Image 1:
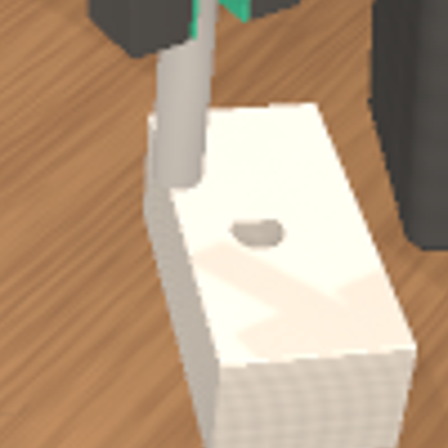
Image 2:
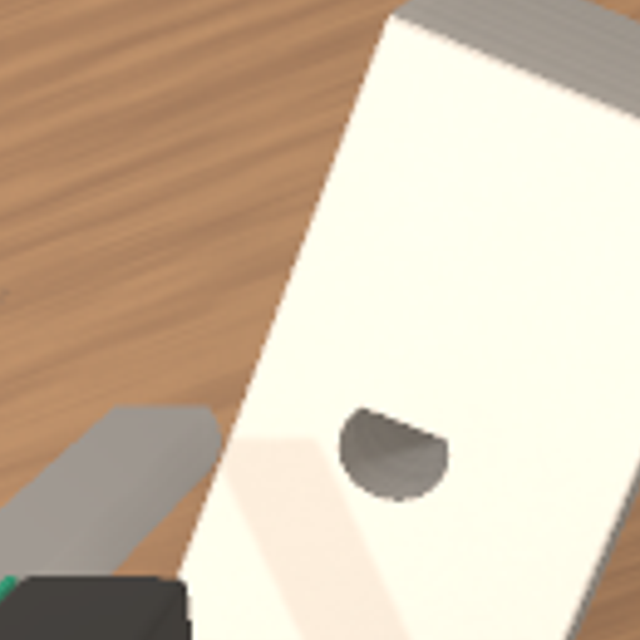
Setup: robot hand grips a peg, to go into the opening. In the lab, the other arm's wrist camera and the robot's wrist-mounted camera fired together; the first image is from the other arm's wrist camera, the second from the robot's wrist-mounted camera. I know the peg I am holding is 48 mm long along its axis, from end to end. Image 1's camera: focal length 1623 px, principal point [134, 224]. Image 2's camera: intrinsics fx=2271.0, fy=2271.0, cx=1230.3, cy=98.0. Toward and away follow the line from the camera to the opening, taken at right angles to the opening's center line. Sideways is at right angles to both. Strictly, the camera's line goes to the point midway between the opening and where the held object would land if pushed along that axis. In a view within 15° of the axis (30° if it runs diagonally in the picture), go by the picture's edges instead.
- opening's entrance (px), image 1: [258, 231]
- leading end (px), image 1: [177, 173]
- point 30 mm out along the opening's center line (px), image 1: [277, 70]
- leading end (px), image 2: [164, 435]
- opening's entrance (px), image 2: [393, 451]
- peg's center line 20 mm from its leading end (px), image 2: [26, 569]
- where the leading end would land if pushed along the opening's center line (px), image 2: [230, 371]
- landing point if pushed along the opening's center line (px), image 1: [173, 233]
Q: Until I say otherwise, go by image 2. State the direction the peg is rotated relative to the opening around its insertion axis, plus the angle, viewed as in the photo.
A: counterclockwise, 23.2°
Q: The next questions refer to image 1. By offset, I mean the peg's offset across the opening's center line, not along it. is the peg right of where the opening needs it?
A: no
